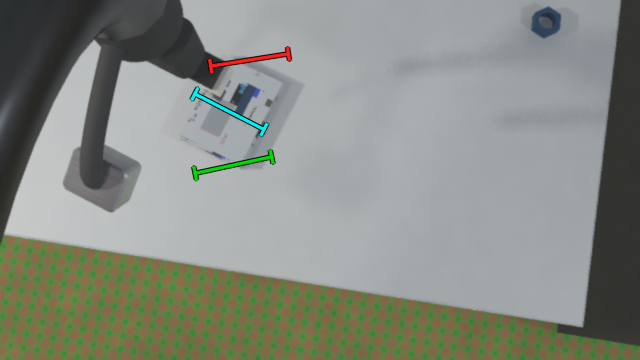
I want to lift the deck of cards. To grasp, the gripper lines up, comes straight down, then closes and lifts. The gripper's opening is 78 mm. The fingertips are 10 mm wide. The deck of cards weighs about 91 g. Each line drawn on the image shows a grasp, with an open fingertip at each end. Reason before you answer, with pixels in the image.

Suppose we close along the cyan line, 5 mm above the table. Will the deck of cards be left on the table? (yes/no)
Open fingertips: [194, 93] and [263, 129]
Way in: clear.
The fingers overlap it by 14 mm from their tips.
Width at the pads: 65 mm
Once gripped, the pads press on it head-on.
Weight: about 91 g
Center of mass: [232, 111], 1 mm horizontally from the middle of where it's gripped
The pads can hold that.
Answer: no
